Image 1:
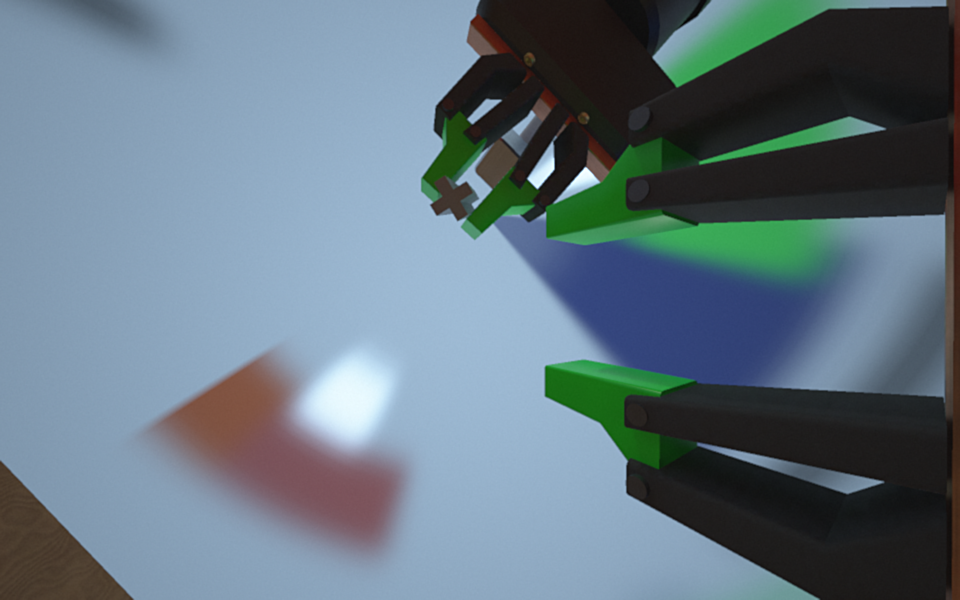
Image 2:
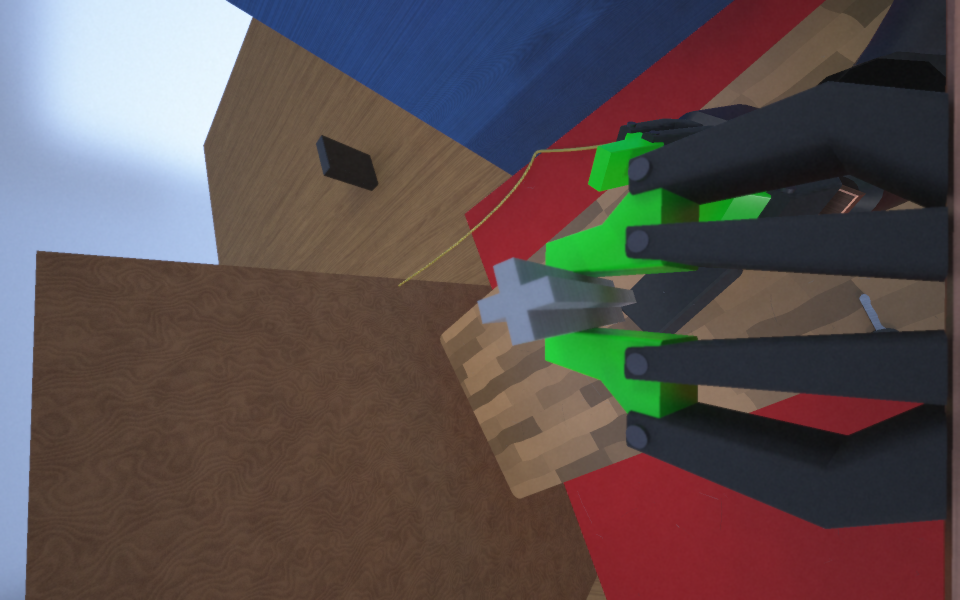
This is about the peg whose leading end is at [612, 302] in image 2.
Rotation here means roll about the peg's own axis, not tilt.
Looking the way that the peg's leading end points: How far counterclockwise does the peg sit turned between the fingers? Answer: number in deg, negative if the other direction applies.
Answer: +17
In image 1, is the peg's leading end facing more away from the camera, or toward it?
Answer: Toward
